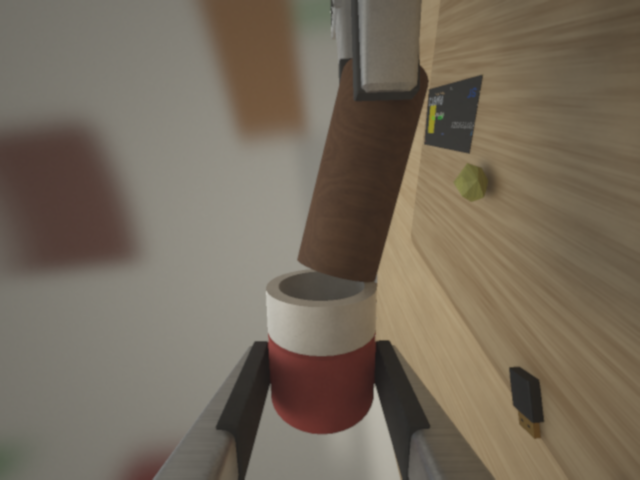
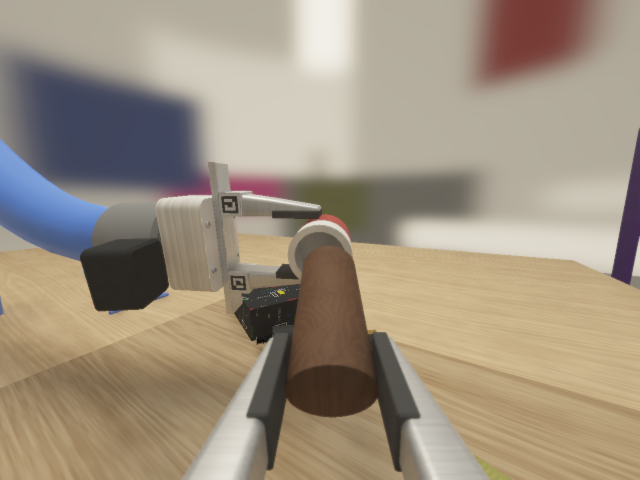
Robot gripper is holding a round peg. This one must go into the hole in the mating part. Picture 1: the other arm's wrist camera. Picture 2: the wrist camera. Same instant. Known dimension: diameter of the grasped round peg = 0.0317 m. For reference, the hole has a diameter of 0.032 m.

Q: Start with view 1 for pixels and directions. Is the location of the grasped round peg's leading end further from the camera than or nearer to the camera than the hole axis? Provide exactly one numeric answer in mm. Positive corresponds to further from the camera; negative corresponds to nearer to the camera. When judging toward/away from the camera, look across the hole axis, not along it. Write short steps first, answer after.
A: View 1: leading end at (335, 268), hole at (321, 283)
View 2: leading end at (328, 268), hole at (319, 256)
Let g be the gap along the axis, d the offset away from view 1's camera, and s the offset to the right in view 1
s ≈ 5.7 mm
In view 1 it looks 6.0 mm out along the axis: 0.94 g + 0.33 d - 0.01 s = 6.0
In view 2 it looks 7.3 mm across the axis (right is positive): 0.97 d + 0.24 s = 7.3
Solving: g = 4.3 mm, d = 6.1 mm
Final answer: 6.1
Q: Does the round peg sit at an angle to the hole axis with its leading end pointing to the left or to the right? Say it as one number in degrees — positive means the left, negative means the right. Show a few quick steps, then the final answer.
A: Leading end at (335, 268)
50 mm back along its center line: (368, 142)
If it were straight, that would be at (336, 135)
The difference has a component of 33.3 px to the right
At about 2.69 px/mm, that's 33.3 / 2.69 = 12.4 mm
Its tail end leans asin(12.4 / 50) = 14° that way, so its leading end points to the left
Final answer: 14
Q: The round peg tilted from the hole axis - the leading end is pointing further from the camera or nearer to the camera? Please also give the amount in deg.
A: nearer, 4°
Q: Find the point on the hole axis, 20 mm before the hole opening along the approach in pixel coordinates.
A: (320, 230)
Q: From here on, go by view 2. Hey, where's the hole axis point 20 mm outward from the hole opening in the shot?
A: (316, 268)
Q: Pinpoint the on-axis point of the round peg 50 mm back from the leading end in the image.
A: (330, 338)
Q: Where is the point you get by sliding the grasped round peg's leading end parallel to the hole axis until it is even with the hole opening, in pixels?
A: (329, 265)
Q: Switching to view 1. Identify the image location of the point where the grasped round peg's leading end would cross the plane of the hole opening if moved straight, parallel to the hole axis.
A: (335, 278)
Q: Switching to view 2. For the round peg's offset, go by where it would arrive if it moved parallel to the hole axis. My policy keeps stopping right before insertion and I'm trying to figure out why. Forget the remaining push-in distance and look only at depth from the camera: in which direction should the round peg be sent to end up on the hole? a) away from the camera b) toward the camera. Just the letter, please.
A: b
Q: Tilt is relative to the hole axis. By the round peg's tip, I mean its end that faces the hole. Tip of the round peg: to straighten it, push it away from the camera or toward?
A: Away
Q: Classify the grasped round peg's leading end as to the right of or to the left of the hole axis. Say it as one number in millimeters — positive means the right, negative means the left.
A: 7.0
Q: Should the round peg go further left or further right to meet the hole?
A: left
